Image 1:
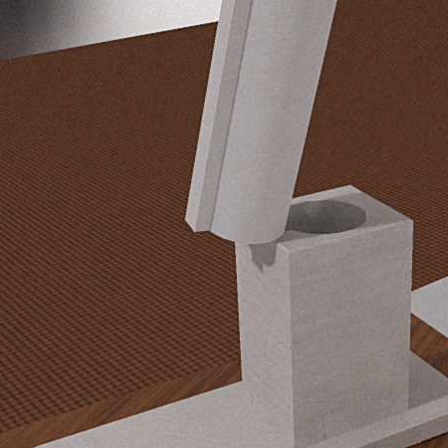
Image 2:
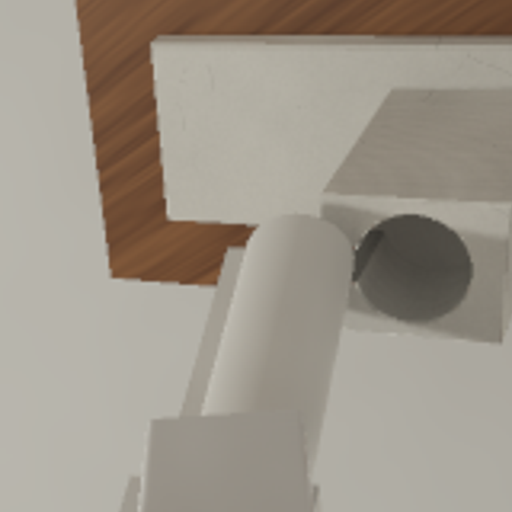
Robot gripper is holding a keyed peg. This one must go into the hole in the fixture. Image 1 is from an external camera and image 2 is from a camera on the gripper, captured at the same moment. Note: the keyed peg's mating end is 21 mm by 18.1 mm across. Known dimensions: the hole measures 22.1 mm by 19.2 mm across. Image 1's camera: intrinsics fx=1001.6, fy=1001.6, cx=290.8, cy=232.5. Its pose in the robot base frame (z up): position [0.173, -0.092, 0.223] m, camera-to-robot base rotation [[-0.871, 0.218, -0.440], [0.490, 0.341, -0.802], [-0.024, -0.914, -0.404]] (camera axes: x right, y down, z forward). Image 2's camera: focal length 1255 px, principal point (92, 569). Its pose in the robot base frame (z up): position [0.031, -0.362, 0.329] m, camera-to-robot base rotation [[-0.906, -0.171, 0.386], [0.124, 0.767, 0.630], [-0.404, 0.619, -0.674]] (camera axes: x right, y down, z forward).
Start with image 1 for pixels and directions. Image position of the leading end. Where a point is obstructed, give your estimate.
(242, 220)

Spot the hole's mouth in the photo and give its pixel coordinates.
(322, 215)

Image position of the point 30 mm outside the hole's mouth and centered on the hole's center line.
(320, 79)

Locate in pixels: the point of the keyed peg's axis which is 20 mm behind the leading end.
(259, 134)

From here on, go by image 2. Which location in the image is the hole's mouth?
(411, 270)

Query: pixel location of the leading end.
(299, 258)

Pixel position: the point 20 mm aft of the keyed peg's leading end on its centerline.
(280, 339)

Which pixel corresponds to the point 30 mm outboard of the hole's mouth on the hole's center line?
(364, 363)

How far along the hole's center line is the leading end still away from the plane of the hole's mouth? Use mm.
2.4 mm

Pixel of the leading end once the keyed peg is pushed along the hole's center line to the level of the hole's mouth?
(303, 252)

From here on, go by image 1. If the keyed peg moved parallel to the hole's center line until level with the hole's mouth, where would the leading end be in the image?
(242, 230)

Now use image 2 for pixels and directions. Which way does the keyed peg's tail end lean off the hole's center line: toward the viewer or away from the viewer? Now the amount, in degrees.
away, 8°

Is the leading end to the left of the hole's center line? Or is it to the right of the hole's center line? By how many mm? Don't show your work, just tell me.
left, 17.0 mm

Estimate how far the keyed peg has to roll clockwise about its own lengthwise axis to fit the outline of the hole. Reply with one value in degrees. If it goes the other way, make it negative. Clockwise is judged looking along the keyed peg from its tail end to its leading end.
0

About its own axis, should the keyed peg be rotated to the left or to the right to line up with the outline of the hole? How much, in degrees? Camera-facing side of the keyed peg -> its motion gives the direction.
0°

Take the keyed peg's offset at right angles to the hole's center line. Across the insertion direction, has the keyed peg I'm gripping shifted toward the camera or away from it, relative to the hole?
It has shifted away from the camera.

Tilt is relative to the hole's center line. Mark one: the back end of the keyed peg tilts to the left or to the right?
right

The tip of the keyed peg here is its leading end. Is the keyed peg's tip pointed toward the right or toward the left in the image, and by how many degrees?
Toward the left, 12°

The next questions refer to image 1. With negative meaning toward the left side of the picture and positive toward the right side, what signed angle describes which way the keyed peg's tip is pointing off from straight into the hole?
-13°
